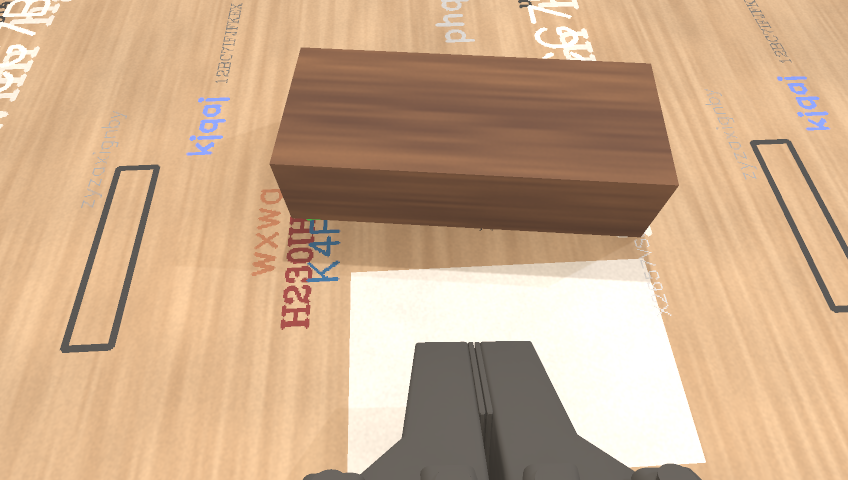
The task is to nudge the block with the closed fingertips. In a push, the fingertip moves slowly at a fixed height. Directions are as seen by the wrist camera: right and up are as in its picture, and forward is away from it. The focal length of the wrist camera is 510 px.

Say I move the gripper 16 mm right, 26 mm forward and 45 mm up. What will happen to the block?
It slides, and turns counterclockwise by about 20° (seen from above).

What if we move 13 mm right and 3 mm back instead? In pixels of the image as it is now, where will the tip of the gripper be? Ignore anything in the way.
(544, 379)
